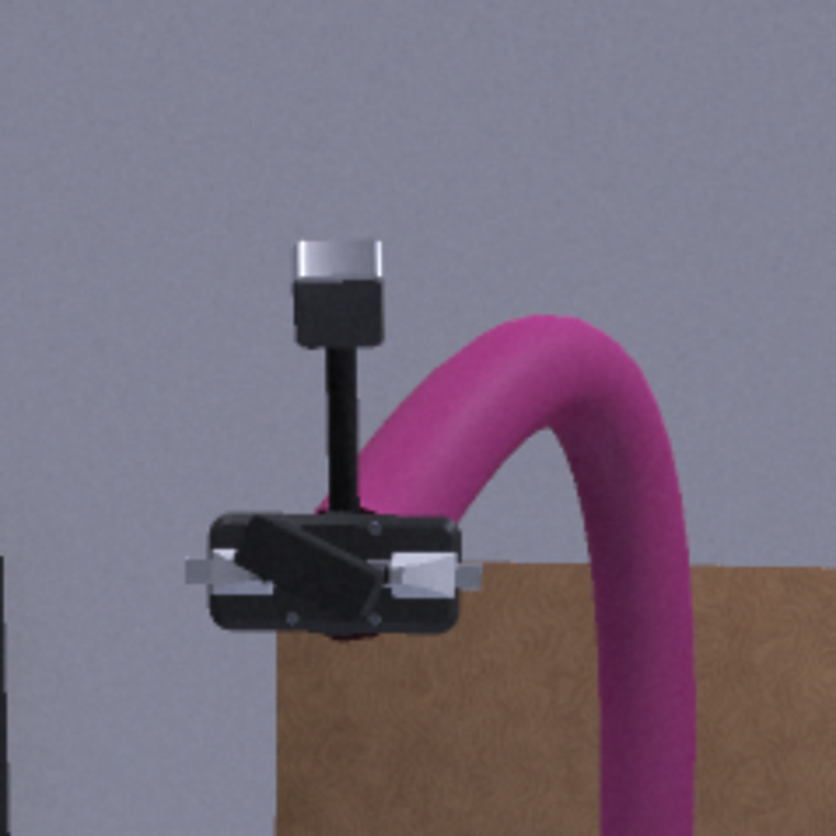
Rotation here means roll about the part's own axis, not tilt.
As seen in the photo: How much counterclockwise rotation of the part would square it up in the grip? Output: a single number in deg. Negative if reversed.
25.5
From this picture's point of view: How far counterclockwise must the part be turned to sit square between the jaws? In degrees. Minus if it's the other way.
25.5
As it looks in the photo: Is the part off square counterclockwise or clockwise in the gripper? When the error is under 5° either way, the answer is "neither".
clockwise
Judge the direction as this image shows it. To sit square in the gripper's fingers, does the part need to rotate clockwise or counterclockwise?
counterclockwise
